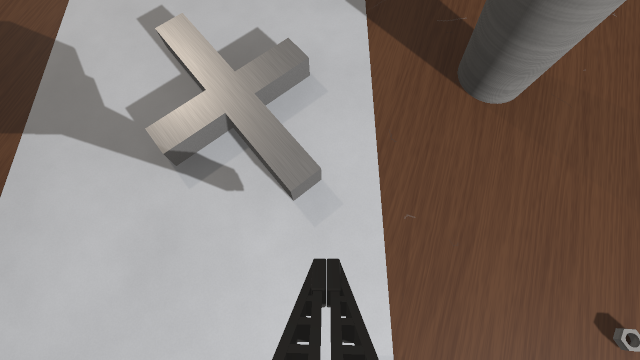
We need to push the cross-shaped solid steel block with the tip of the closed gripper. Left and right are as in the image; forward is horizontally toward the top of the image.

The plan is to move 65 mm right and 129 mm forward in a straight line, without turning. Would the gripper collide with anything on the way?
No.
